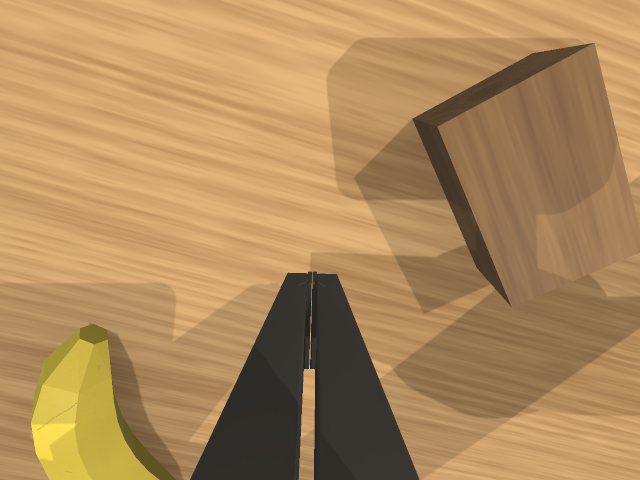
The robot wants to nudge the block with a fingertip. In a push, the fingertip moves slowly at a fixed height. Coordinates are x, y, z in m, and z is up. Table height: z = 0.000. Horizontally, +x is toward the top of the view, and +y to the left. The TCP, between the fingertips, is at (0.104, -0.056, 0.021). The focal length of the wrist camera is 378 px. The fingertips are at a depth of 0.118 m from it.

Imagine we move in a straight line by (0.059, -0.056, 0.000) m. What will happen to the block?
It slides, and turns clockwise by about 45° (seen from above).
